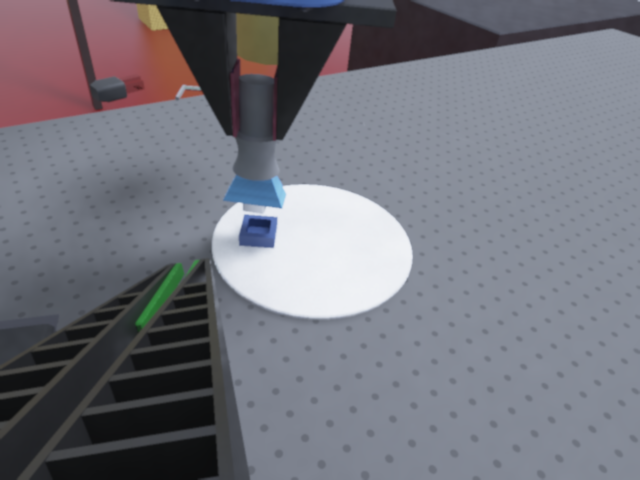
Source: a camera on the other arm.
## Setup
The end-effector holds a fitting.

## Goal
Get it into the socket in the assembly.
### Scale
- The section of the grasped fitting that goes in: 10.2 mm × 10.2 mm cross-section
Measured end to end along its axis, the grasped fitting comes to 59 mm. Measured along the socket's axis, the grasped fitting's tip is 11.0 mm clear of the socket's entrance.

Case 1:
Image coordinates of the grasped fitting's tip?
[255, 206]

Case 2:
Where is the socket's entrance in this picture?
[258, 225]

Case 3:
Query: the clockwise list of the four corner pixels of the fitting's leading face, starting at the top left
[247, 199], [267, 202], [263, 214], [242, 211]

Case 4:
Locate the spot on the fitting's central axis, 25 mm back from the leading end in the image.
[256, 159]

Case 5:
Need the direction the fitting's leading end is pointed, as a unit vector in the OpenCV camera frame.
[-0.11, 0.77, 0.63]

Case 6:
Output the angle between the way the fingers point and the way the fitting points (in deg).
2

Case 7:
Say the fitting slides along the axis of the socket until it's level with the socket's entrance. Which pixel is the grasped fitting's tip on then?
[255, 225]

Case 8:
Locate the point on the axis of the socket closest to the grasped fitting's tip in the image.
[258, 207]

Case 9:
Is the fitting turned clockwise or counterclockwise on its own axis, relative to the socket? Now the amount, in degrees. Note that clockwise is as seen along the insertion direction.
4 degrees clockwise

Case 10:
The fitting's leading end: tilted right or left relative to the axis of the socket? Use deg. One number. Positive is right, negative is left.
-1

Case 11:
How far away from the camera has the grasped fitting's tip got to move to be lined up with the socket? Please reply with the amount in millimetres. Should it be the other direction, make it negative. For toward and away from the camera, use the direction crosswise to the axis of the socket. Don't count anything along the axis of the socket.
-0.3
